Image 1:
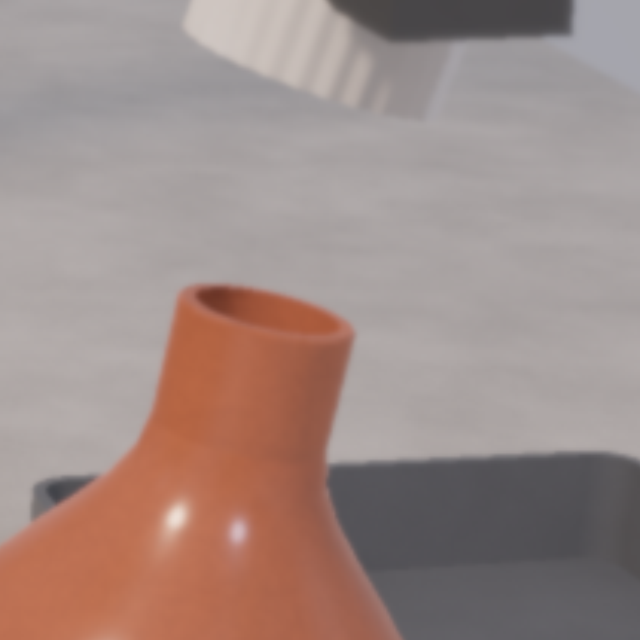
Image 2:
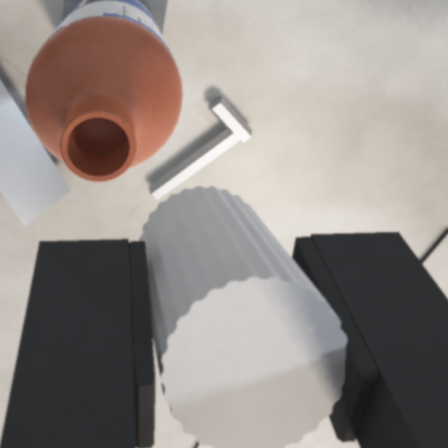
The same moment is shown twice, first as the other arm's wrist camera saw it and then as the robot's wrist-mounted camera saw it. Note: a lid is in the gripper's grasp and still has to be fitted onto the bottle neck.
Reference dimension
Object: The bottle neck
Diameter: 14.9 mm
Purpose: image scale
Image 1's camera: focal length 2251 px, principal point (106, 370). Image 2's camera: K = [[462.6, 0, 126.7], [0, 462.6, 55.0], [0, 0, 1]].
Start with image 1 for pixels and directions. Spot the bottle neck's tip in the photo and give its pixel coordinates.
(267, 310)
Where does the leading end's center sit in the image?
(310, 70)
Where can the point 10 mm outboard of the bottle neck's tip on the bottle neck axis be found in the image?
(295, 192)
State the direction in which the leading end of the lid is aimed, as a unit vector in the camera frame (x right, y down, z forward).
[-0.32, 0.90, 0.30]
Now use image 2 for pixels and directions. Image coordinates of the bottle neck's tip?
(98, 147)
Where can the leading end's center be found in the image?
(201, 247)
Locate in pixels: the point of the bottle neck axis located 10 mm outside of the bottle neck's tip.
(95, 170)
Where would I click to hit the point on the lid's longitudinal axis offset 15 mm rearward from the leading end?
(230, 312)
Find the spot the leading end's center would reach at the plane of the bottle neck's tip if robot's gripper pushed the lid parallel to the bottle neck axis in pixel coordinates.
(182, 178)
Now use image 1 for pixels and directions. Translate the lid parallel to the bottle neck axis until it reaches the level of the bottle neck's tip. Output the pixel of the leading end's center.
(241, 362)
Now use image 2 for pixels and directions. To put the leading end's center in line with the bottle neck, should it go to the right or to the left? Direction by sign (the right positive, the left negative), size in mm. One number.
-16
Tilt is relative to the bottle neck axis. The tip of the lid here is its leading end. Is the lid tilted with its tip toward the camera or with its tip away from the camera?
It's tilted 6° with its tip away from the camera.
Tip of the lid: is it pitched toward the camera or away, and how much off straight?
Away, 6°
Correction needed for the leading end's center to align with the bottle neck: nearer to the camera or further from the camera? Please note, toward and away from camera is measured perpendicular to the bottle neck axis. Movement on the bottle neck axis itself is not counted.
Nearer
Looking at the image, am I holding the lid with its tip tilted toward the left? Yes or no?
Yes
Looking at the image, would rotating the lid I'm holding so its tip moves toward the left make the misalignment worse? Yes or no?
Yes
